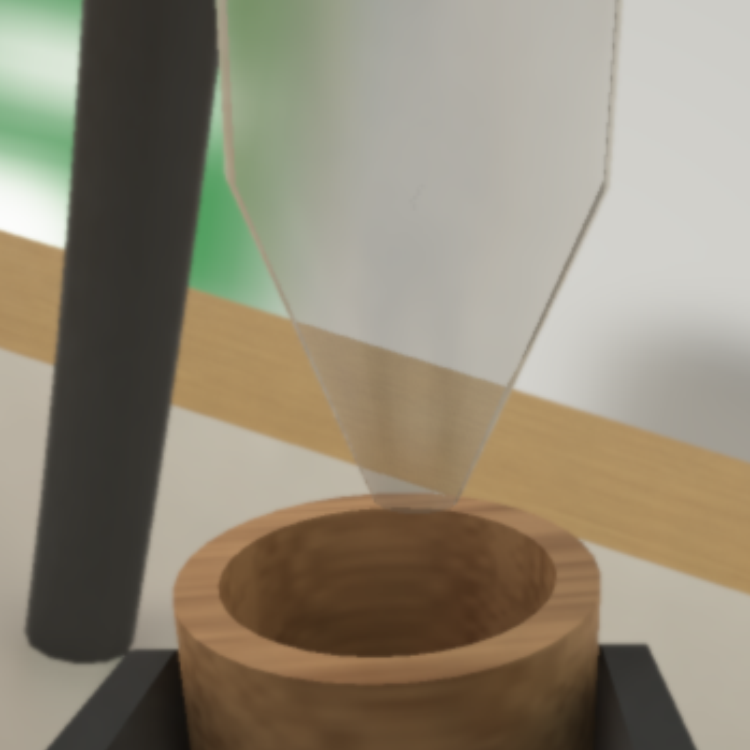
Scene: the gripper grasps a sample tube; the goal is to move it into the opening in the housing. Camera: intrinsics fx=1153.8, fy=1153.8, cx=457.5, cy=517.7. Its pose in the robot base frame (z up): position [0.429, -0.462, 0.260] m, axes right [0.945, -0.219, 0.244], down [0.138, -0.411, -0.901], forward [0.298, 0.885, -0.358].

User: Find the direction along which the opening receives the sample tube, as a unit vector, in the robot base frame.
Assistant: [0.26, -0.03, -0.97]
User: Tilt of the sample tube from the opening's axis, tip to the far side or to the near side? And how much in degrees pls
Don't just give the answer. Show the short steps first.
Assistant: Tip at (415, 497)
30 mm back along its center line: (419, 111)
If it were straight, that would be at (405, 112)
The difference has a component of 0.5 px to the far side
At about 1.06 px/mm, that's 0.5 / 1.06 = 0.5 mm
Its tail end leans asin(0.5 / 30) = 1° that way, so its tip points to the near side
Answer: Near side, 1°
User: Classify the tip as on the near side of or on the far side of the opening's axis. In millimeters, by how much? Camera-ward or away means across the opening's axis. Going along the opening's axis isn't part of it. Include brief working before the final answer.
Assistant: Tip at (415, 497), opening at (388, 572)
Gap along the axis ≈ 8.4 mm
Pushed straight in, it lands at (418, 588)
Its miss has a component of 17.1 px to the near side
Scale that way ≈ 5.15 px/mm
Offset = 17.1 / 5.15 = 3.3 mm
Answer: Near side, 3.3 mm
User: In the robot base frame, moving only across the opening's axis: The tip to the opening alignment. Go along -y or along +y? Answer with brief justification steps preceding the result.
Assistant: Move right ≈ -2.5 mm, along [0.95, -0.16, 0.26]
Move to the far side ≈ 3.3 mm, along [0.16, 0.99, 0.01]
y: -2.5 × -0.16 + 3.3 × 0.99 = 3.7 mm
Answer: +y
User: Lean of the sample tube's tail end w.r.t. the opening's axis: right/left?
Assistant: Right
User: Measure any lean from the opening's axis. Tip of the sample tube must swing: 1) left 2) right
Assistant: 2
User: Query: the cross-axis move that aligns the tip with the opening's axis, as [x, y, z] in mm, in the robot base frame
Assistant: [-1.9, 3.7, -0.6]
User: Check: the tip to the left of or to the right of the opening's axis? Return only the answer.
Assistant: Right
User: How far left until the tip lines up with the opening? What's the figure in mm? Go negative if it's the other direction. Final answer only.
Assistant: 2.5
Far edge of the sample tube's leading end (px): (414, 482)
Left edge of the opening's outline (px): (220, 578)
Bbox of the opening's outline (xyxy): [219, 507, 555, 657]
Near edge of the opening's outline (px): (389, 657)
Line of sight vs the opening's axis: 64°
